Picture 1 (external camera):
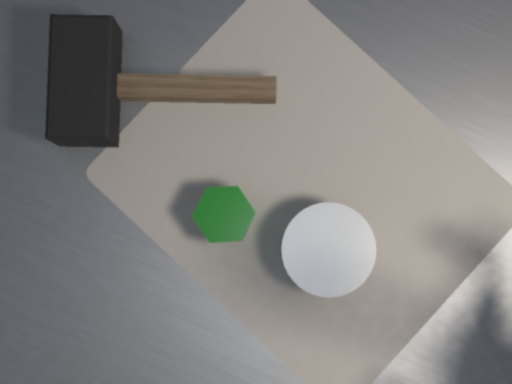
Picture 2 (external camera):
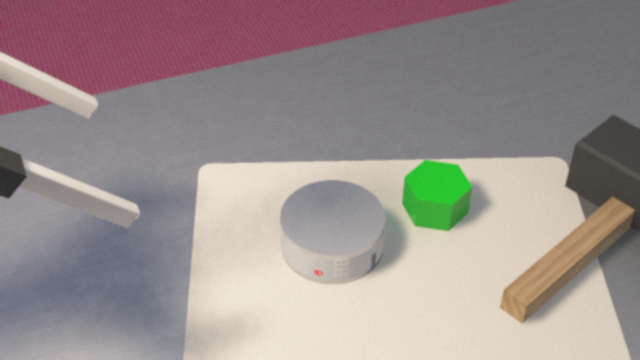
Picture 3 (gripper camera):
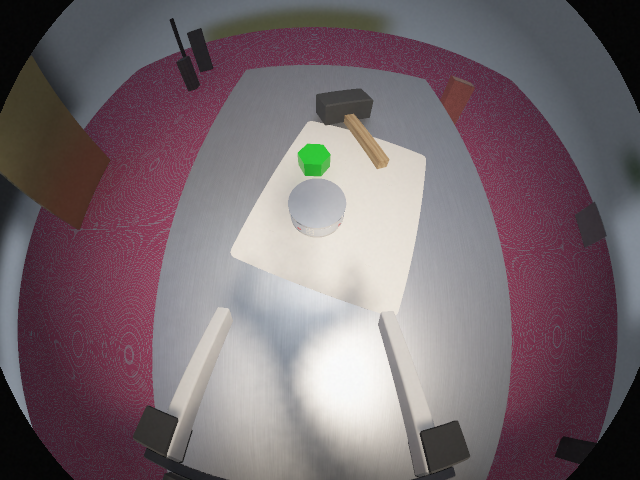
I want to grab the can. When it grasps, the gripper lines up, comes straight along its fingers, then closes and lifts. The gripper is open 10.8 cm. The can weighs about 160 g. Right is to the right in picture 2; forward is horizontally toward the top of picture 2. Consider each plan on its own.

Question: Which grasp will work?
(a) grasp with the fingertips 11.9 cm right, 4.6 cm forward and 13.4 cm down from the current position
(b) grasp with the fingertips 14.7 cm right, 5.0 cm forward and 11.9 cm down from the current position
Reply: (b)

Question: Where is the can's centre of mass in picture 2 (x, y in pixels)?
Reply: (332, 231)
